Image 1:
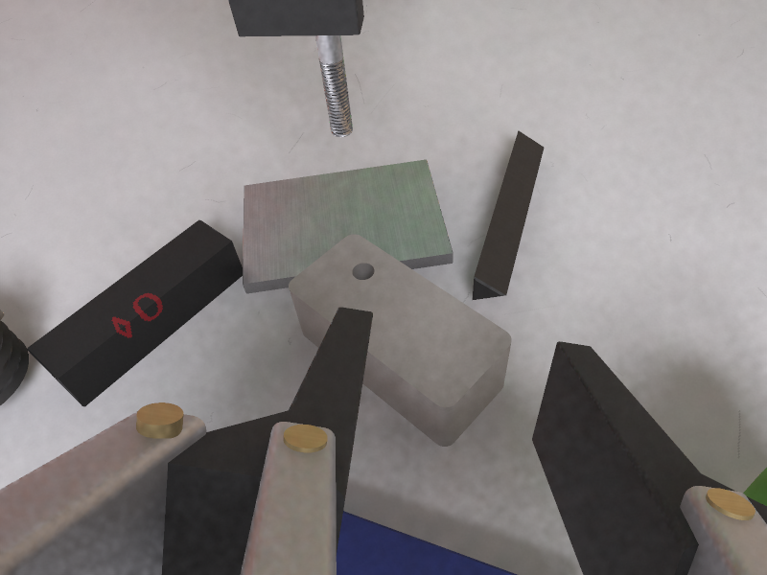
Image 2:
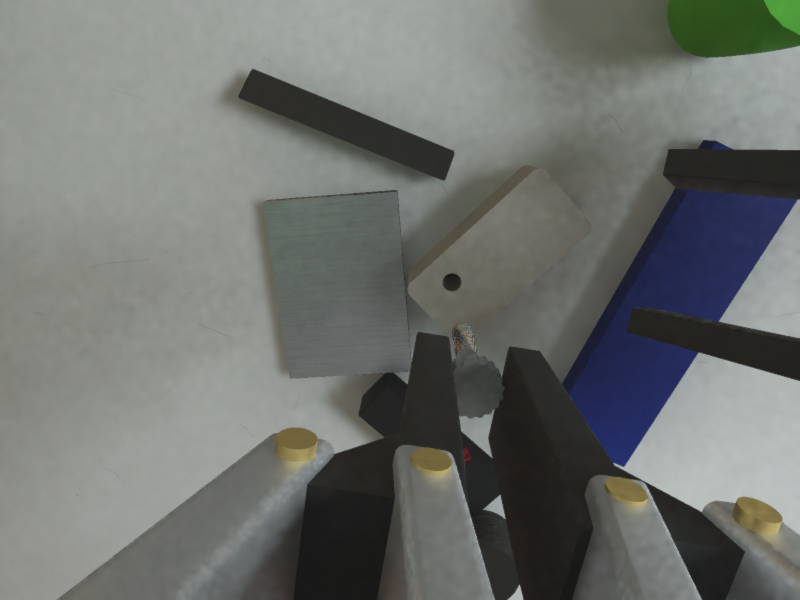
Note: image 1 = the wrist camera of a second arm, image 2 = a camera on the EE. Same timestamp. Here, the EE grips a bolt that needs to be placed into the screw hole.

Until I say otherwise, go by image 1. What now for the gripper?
It's lined up and straight, so slide it straight in.
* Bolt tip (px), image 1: [342, 130]
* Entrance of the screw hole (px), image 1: [363, 271]
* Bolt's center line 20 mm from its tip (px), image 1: [329, 46]
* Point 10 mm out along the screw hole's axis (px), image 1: [359, 247]
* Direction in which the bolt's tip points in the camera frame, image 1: [0.07, 0.62, 0.78]
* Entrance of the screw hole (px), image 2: [452, 282]
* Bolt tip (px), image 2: [461, 331]
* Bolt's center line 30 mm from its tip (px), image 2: [471, 381]
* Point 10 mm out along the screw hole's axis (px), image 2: [453, 290]
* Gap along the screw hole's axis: 48 mm
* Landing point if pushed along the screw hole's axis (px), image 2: [452, 282]
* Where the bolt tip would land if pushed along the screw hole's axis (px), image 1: [362, 271]
